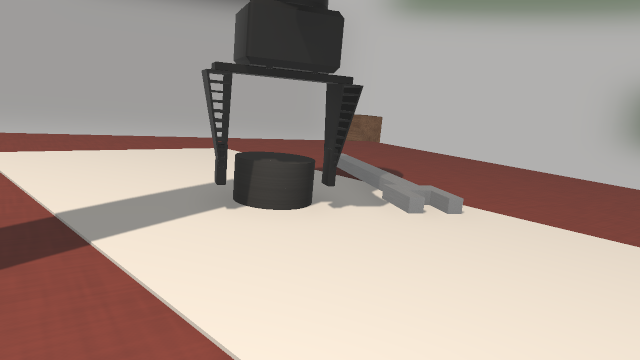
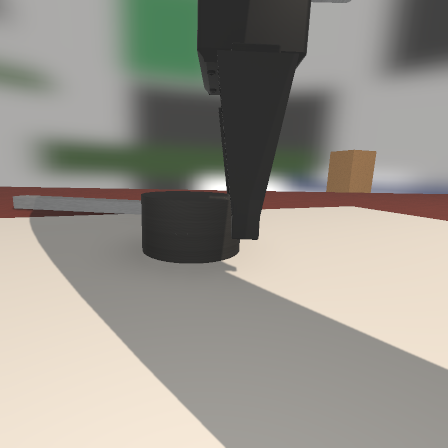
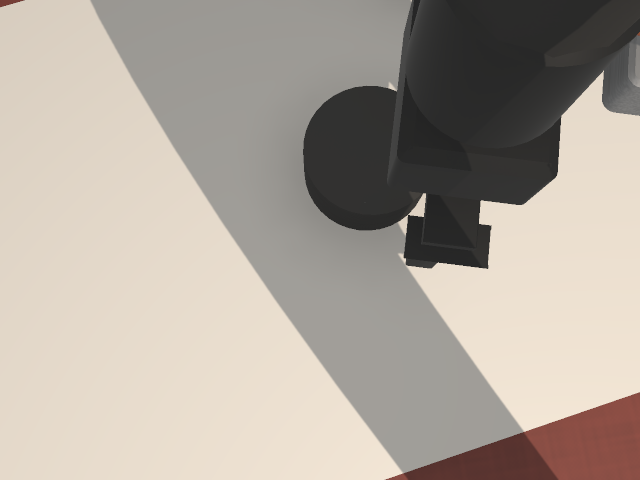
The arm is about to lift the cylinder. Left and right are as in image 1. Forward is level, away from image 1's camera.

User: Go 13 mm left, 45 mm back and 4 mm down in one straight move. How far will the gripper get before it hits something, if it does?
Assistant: All the way
